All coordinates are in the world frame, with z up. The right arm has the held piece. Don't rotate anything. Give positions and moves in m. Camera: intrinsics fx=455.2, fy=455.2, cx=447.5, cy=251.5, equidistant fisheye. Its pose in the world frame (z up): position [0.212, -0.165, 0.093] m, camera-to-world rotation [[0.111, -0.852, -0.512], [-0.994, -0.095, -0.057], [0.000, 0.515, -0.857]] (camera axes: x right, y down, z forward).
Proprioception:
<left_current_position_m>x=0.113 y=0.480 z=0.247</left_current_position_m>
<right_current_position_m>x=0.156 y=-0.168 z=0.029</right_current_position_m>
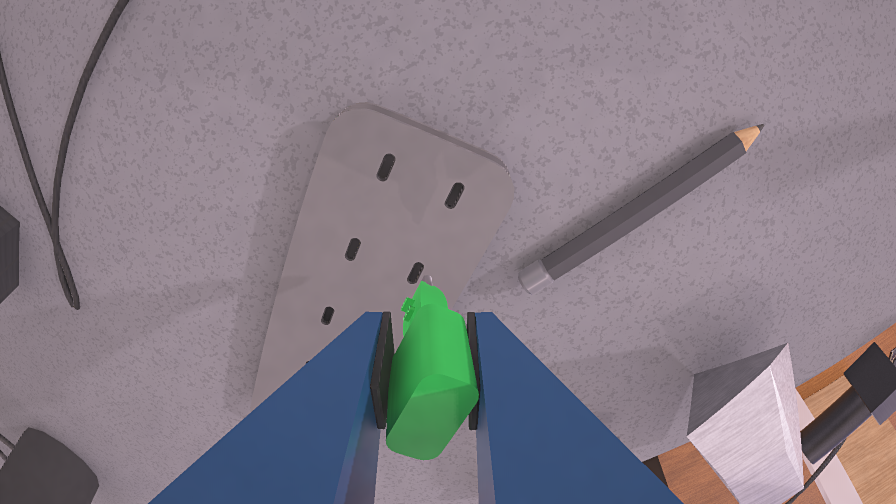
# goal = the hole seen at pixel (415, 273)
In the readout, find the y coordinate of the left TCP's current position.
0.480 m

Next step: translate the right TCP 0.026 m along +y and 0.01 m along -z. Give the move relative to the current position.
x=0.000 y=0.026 z=-0.010
